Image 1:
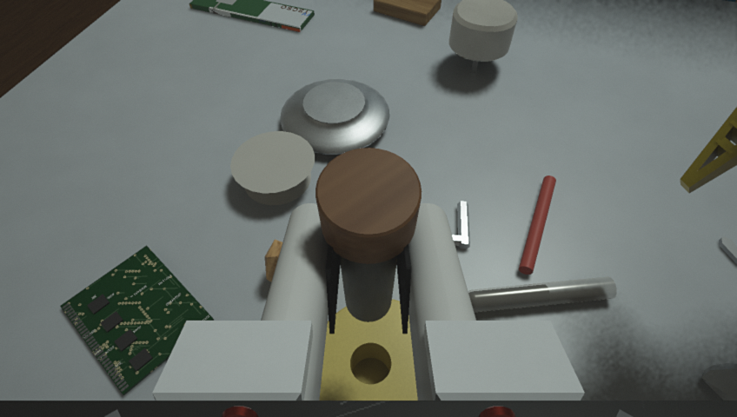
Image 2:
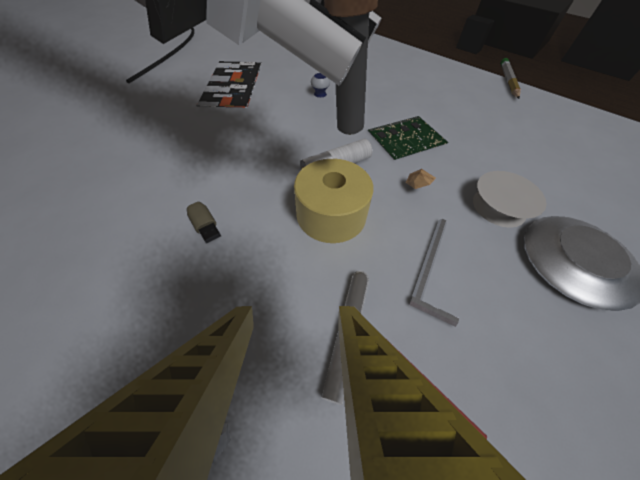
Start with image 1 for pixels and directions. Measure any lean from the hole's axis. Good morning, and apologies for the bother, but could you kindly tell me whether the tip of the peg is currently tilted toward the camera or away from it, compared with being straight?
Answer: Away

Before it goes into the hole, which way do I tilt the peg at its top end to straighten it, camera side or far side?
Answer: Far side

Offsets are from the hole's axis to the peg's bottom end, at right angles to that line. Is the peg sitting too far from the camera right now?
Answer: Yes

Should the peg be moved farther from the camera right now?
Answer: No
